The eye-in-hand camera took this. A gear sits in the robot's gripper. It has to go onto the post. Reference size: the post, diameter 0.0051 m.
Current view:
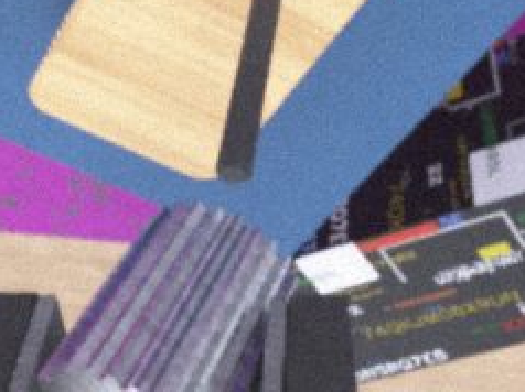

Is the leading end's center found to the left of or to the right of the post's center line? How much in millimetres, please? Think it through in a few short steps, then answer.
Leading end at x=219, y=271, post at x=232, y=175
Gap along the axis ≈ 13.5 mm
Pushed straight on, it lands at x=236, y=179
Its miss has a component of 4.7 px to the right
Scale that way ≈ 7.47 px/mm
Offset = 4.7 / 7.47 = 0.6 mm
Answer: 0.6 mm right
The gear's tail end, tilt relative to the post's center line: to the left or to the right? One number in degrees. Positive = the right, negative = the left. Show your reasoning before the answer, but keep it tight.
Leading end at x=219, y=271
10 mm back along its center line: x=178, y=343
If it were straight, that would be at x=204, y=354
The difference has a component of 27.3 px to the left
At about 9.12 px/mm, that's 27.3 / 9.12 = 3.0 mm
Its tail end leans asin(3.0 / 10) = 17° that way, so its leading end points to the right
Answer: -17
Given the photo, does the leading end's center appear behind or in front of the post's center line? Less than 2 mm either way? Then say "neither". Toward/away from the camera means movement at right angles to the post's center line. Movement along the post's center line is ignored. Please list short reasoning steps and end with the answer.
Leading end at x=219, y=271, post at x=232, y=175
Gap along the axis ≈ 13.5 mm
Pushed straight on, it lands at x=236, y=179
Its miss has a component of 2.6 px away from the viewer
Scale that way ≈ 5.03 px/mm
Offset = 2.6 / 5.03 = 0.5 mm
Answer: neither
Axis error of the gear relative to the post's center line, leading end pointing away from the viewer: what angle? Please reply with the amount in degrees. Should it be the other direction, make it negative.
3
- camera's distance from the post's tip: 12.1 cm
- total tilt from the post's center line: 18°
